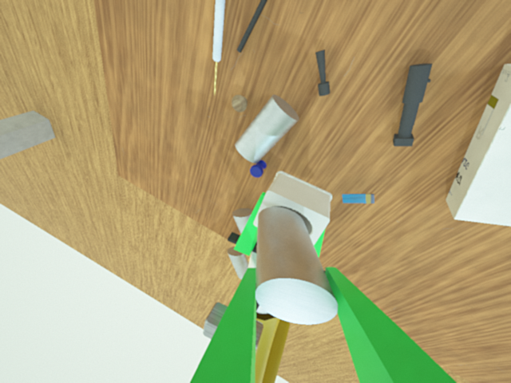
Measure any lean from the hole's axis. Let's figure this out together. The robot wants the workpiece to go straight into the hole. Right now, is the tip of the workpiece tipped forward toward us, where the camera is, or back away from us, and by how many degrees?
Back away from us, 11.6 degrees.
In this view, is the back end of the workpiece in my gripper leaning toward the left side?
No
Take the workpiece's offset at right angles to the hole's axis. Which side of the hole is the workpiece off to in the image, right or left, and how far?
Left, 6.2 mm
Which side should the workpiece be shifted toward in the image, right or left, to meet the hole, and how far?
Right, 6.2 mm
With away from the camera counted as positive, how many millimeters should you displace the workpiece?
3.2 mm
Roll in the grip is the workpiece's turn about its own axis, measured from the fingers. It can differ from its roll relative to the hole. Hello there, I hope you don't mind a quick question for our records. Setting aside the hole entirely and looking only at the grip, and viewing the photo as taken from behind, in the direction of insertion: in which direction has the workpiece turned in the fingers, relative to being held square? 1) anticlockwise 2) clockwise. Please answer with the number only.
2
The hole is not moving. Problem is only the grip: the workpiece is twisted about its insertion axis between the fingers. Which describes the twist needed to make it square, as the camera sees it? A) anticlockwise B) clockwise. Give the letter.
A
